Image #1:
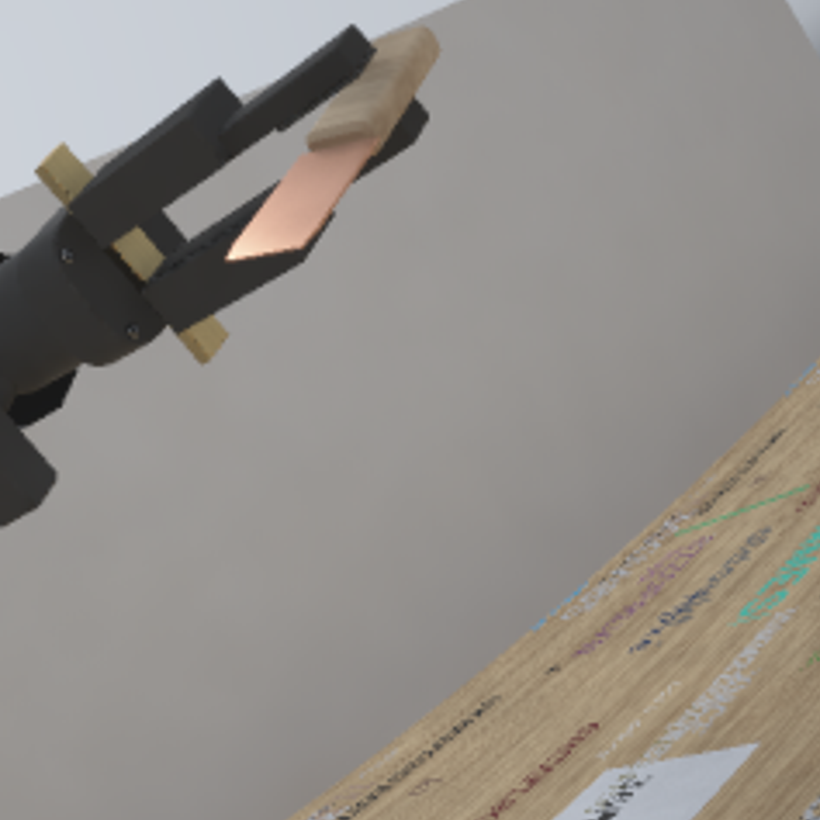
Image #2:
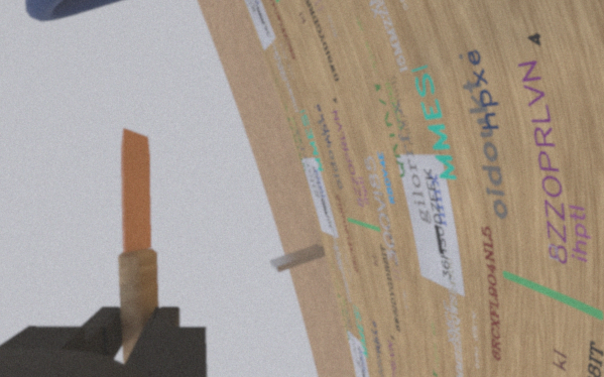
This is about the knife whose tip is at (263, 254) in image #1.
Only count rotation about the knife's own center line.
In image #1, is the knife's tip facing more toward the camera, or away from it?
toward

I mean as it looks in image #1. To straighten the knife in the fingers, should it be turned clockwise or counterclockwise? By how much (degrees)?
counterclockwise, 17°

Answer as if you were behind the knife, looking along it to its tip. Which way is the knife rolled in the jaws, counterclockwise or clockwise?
counterclockwise
